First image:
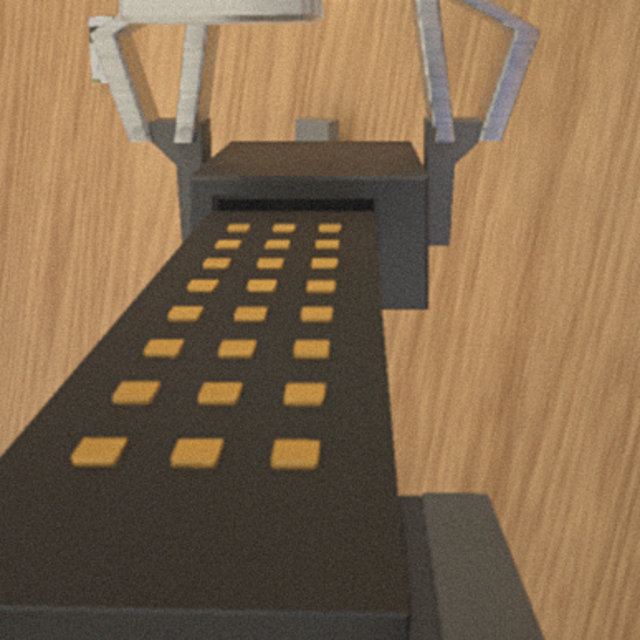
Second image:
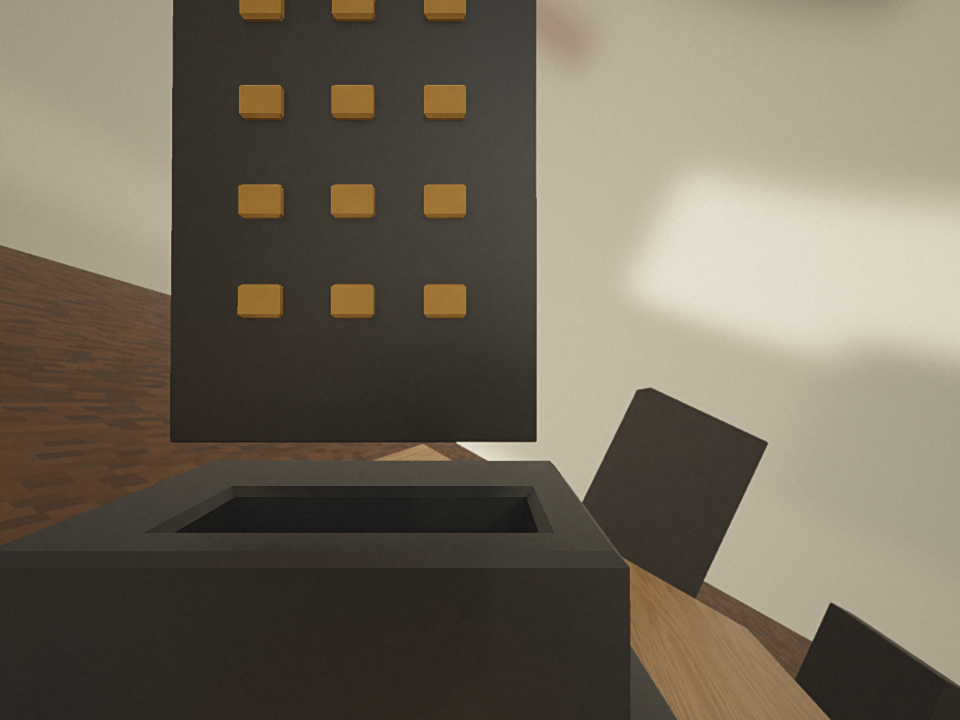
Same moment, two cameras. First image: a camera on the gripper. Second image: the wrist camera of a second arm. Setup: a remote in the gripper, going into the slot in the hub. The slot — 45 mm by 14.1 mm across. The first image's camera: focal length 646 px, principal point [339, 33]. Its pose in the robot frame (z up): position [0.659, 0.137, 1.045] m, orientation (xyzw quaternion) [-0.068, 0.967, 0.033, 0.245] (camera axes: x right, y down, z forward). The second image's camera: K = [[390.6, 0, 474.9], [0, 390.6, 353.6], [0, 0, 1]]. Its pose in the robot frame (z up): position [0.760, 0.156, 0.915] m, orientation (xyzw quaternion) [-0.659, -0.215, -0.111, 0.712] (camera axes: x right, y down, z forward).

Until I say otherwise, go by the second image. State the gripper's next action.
It's lined up and straight, so slide it straight in.
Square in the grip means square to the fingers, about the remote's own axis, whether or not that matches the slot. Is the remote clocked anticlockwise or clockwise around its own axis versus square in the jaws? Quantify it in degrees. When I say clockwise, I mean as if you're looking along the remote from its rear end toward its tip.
0°
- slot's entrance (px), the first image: [295, 224]
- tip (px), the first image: [291, 235]
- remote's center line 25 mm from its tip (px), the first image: [280, 269]
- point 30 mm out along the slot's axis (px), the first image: [282, 261]
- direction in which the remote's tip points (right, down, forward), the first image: [0.03, 0.00, 1.00]
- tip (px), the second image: [368, 432]
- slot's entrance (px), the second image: [368, 505]
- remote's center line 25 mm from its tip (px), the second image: [368, 250]
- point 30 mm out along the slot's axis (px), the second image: [368, 287]
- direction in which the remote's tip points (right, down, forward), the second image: [0.00, 1.00, -0.01]
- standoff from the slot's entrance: 10.1 mm
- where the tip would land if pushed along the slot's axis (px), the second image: [368, 505]
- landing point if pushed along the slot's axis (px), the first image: [295, 224]
